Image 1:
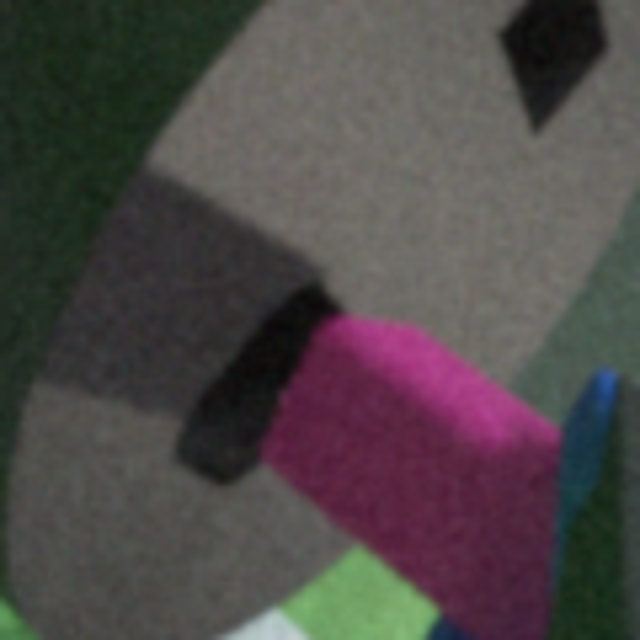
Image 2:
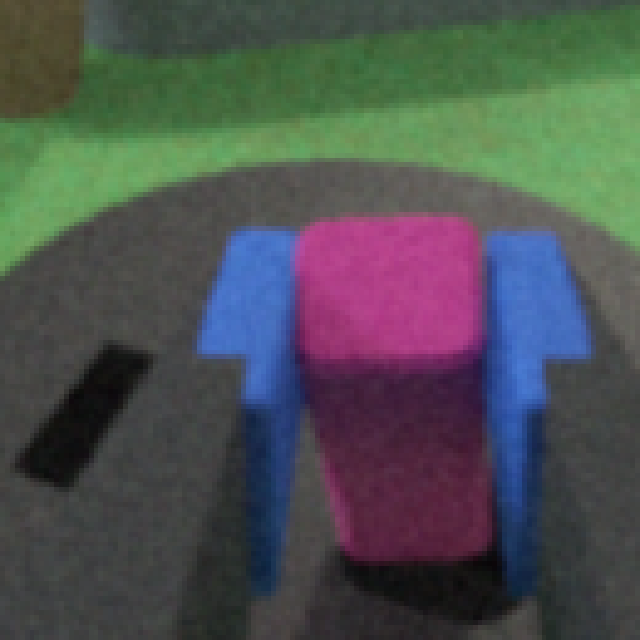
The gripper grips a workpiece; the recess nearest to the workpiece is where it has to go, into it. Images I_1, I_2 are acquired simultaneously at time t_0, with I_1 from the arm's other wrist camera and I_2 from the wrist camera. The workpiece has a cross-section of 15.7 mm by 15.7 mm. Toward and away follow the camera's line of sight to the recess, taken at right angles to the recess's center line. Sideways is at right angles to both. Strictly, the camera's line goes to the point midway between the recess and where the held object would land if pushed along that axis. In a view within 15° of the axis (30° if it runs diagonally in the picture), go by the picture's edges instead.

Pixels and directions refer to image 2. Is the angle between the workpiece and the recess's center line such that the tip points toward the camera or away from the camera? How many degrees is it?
11.4 degrees away

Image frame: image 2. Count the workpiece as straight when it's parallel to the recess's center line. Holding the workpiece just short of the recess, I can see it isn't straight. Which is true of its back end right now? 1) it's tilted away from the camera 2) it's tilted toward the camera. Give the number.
2

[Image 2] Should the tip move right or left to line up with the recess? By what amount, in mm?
3.7 mm right

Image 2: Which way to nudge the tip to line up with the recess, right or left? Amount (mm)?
3.7 mm right

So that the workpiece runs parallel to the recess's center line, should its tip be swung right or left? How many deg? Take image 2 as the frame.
3.8 degrees left

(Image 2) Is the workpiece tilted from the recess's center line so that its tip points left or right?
Right

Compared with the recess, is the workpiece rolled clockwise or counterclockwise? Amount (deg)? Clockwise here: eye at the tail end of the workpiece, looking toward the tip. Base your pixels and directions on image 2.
21.7 degrees counterclockwise

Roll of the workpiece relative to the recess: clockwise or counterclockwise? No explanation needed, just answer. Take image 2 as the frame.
Counterclockwise

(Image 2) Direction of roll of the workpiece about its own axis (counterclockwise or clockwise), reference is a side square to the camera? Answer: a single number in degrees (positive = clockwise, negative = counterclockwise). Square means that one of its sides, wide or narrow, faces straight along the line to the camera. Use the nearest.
6.3
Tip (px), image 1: [337, 391]
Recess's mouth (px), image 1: [269, 389]
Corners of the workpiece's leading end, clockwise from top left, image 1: [323, 318], [415, 332], [351, 456], [256, 453]
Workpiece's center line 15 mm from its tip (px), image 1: [452, 481]
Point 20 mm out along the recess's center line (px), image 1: [431, 521]
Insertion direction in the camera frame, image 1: [-0.78, -0.55, 0.29]
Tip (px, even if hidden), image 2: [415, 496]
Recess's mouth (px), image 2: [448, 535]
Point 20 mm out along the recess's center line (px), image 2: [454, 418]
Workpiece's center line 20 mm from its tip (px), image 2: [402, 404]
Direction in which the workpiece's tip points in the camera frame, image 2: [0.07, 0.70, 0.71]
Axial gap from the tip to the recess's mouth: 5.5 mm
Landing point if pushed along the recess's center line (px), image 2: [414, 525]
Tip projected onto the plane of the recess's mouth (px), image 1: [295, 356]

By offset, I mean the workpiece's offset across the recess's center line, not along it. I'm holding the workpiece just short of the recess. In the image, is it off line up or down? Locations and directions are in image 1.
up

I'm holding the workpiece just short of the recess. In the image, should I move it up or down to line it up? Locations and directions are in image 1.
down
